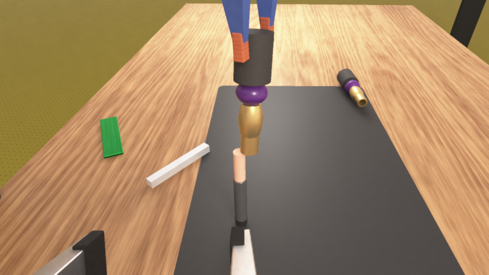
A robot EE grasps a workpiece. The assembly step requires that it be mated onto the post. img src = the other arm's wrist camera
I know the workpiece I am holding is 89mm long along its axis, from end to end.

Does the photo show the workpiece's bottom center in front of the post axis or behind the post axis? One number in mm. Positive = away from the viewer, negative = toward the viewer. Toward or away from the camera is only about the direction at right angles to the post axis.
-5
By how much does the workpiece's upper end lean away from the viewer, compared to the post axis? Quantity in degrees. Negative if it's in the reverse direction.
+9
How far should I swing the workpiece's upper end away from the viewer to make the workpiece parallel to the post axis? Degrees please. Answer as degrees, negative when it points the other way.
-9
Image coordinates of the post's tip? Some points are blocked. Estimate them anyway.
(239, 151)
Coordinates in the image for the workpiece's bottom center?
(249, 151)
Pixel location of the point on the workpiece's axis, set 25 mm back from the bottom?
(250, 122)
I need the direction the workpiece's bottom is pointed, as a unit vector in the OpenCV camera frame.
[-0.03, 0.89, 0.45]
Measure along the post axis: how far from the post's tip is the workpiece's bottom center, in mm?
4 mm
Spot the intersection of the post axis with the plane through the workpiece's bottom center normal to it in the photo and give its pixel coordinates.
(238, 148)
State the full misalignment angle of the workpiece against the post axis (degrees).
10°
